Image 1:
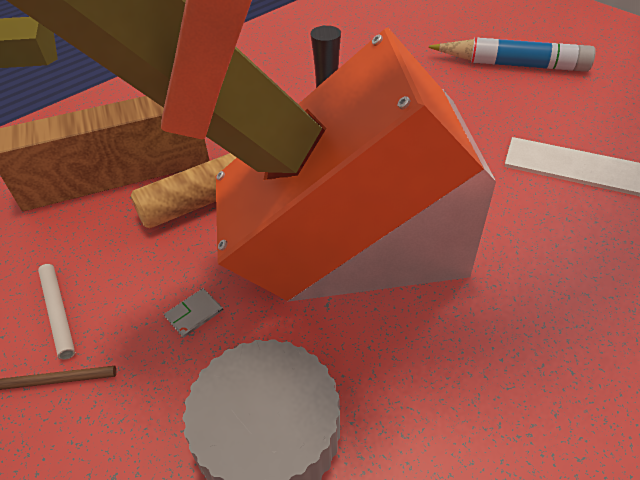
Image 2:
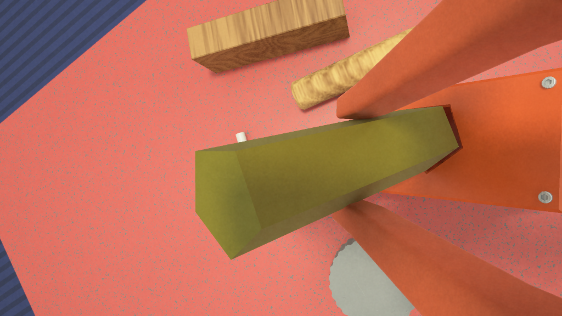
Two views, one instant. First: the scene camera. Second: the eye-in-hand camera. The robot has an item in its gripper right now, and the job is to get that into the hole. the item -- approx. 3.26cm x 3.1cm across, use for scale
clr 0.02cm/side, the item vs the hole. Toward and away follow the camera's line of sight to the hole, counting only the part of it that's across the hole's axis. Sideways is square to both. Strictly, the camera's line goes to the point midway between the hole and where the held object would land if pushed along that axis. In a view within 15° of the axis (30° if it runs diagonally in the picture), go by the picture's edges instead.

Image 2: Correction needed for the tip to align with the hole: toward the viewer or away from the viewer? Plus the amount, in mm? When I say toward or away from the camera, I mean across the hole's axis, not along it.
Away, 0.1 mm
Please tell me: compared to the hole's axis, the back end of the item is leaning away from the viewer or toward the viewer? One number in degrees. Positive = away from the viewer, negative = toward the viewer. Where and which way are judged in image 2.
-8
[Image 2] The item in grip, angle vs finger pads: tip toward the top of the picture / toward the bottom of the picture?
Up
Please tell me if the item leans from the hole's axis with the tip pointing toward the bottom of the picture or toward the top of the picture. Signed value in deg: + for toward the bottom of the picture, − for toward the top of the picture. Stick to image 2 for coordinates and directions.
-11
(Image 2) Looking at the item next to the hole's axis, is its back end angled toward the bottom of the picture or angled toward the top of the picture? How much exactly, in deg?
Down, 11°
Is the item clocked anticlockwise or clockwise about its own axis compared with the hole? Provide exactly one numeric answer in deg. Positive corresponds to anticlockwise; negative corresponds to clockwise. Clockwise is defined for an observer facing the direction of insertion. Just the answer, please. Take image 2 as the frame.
-1
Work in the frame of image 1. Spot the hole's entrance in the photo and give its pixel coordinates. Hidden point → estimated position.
(292, 146)
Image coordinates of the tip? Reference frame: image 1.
(286, 141)
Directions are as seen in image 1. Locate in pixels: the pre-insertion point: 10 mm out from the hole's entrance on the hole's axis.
(275, 132)
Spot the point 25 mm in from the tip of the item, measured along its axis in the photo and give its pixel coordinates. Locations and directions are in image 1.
(246, 109)
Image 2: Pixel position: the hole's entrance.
(427, 136)
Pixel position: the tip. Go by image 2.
(423, 136)
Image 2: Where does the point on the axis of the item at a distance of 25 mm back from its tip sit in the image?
(396, 144)
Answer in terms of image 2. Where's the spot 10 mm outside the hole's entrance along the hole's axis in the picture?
(415, 135)
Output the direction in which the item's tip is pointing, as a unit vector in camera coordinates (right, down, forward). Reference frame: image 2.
[0.73, -0.19, 0.65]
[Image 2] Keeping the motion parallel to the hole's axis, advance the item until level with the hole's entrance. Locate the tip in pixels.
(427, 136)
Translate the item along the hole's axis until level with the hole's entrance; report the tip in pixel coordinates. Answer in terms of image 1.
(292, 146)
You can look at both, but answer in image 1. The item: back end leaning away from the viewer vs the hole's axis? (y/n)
No
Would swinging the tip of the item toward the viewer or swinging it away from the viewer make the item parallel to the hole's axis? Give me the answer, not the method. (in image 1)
Toward
